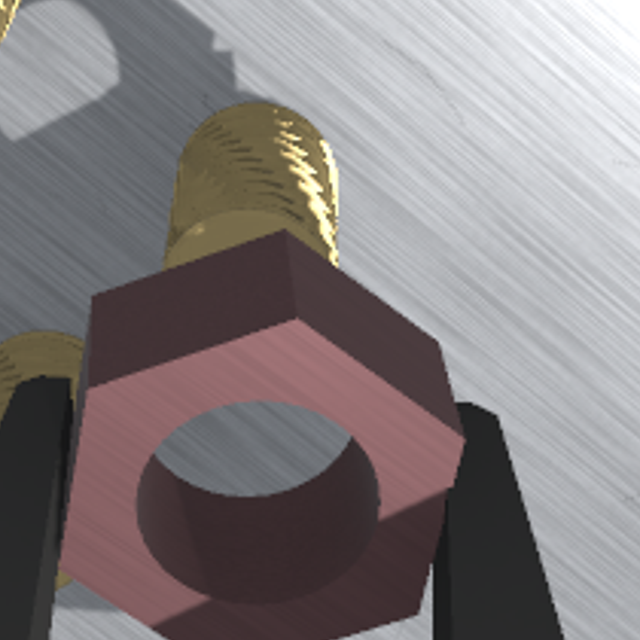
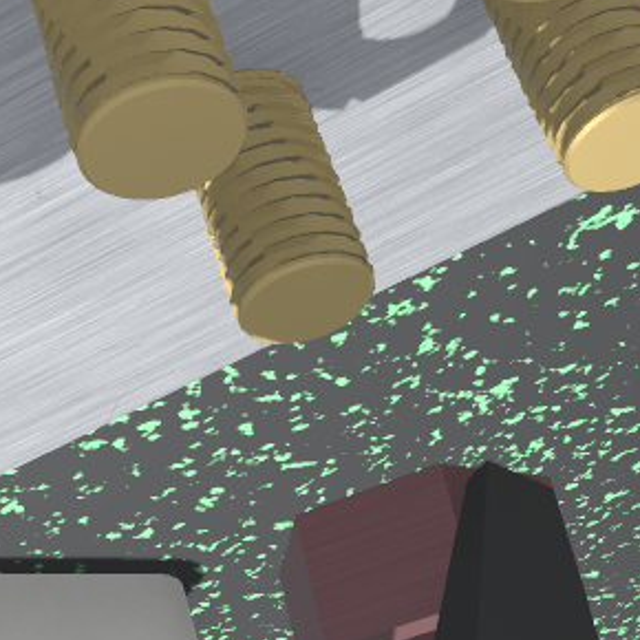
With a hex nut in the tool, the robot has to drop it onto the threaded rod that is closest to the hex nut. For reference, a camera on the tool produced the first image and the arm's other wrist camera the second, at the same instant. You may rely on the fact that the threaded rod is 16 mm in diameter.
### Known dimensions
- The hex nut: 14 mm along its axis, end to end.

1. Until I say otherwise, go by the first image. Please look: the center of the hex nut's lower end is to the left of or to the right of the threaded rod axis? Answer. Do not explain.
right
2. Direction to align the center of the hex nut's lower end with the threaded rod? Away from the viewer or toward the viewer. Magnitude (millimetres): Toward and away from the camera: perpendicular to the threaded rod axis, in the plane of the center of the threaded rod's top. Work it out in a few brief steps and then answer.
The first image: leading end at (248, 402), threaded rod at (248, 291)
The second image: leading end at (410, 523), threaded rod at (308, 305)
Let g be the gap along the axis, d the offset away from the first image's camera, and s the offset to the right in the first image
s ≈ 0.6 mm
In the first image it looks 8.2 mm out along the axis: 0.44 g + 0.9 d = 8.2
In the second image it looks 24.0 mm out along the axis: 0.85 g - 0.34 d + 0.4 s = 24.0
Solving: g = 26.4 mm, d = -3.8 mm
=> 3.8 mm away
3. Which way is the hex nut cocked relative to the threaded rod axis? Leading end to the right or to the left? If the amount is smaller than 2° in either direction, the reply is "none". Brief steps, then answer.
Leading end at (248, 402)
10 mm back along its center line: (255, 476)
If it were straight, that would be at (243, 471)
The difference has a component of 11.5 px to the right
At about 14.3 px/mm, that's 11.5 / 14.3 = 0.8 mm
Its back end leans asin(0.8 / 10) = 5° that way, so its leading end points to the left
=> left
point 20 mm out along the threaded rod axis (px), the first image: (240, 402)
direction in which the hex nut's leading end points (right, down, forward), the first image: [0.02, -0.45, 0.89]
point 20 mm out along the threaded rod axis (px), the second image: (364, 465)
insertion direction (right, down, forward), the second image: [-0.28, -0.85, 0.45]
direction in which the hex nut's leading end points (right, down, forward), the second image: [-0.22, -0.89, 0.41]
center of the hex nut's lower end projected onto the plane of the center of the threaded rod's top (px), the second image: (333, 310)
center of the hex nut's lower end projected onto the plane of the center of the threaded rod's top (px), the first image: (258, 254)
